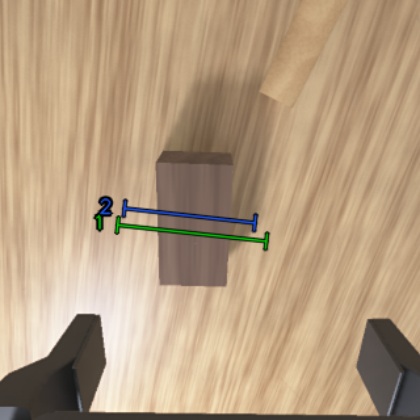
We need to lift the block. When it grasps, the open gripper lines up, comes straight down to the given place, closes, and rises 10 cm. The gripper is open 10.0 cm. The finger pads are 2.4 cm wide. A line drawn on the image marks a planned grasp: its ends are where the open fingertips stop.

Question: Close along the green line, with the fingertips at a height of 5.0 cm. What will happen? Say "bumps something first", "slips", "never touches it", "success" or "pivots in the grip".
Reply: never touches it
